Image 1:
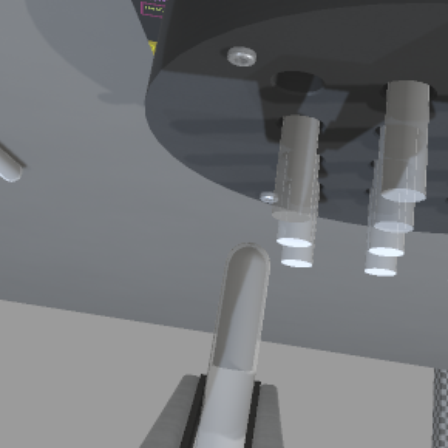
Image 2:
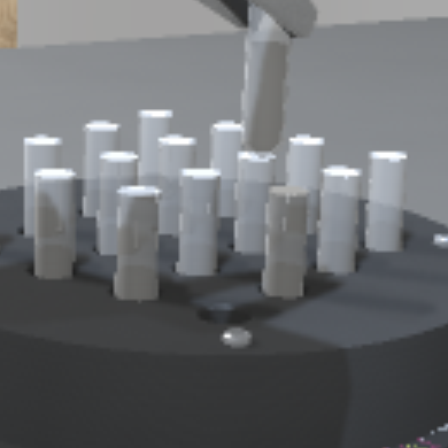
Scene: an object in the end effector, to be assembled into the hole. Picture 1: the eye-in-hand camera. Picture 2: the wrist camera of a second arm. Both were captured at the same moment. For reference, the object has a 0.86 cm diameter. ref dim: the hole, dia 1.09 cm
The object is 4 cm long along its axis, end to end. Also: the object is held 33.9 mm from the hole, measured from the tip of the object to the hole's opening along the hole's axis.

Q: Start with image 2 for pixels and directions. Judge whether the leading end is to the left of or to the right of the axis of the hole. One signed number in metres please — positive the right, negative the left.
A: 0.0059
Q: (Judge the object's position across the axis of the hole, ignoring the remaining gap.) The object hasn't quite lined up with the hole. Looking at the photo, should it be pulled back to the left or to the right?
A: It should be pulled back to the left.
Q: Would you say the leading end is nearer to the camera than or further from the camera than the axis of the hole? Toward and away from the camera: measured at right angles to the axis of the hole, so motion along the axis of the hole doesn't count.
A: nearer
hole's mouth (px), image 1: [298, 83]
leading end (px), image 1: [251, 243]
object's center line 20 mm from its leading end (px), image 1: [234, 351]
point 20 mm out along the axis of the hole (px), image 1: [287, 174]
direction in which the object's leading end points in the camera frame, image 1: [0.13, -0.89, 0.44]
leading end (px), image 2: [261, 157]
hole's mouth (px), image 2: [224, 314]
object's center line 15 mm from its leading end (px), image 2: [266, 83]
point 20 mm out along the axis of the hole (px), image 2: [229, 221]
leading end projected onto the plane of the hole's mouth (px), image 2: [253, 318]
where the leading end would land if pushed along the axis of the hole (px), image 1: [272, 85]
